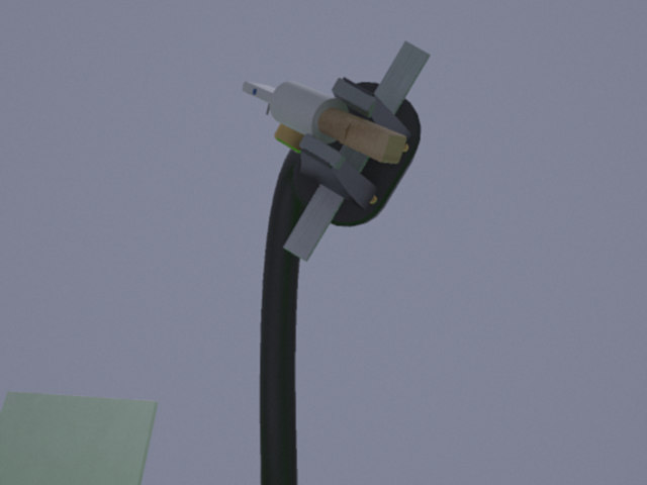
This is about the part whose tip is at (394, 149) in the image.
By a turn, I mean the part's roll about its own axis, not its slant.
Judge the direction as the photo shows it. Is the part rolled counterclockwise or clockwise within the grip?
counterclockwise
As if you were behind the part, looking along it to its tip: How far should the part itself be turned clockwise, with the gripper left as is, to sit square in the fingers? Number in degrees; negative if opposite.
-19
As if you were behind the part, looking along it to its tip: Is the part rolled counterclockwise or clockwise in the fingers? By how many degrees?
clockwise, 19 degrees
